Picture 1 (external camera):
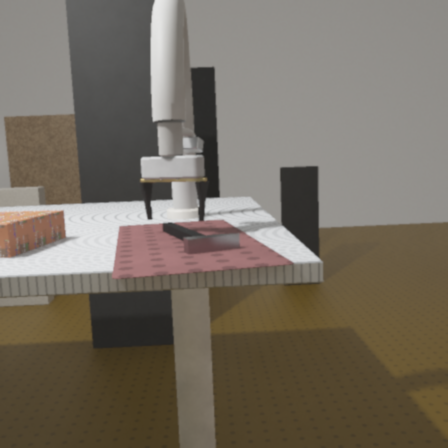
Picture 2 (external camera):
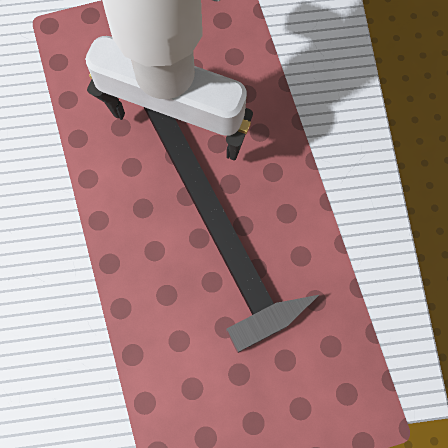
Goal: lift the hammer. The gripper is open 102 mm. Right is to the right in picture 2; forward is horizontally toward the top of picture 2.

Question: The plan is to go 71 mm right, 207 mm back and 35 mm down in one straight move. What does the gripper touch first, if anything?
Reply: The hammer
